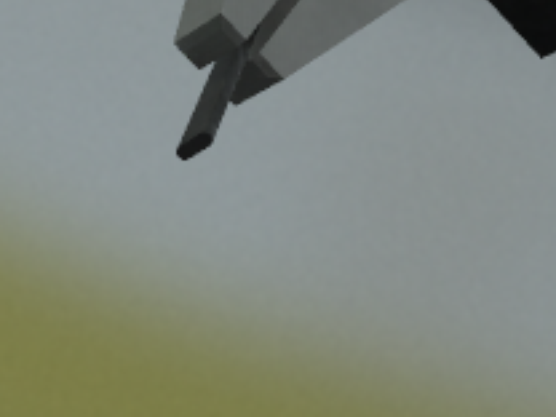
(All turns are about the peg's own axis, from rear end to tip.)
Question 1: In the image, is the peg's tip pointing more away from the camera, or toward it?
toward
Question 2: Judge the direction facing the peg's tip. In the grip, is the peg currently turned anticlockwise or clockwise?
clockwise
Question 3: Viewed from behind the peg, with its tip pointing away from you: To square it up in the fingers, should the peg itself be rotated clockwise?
yes
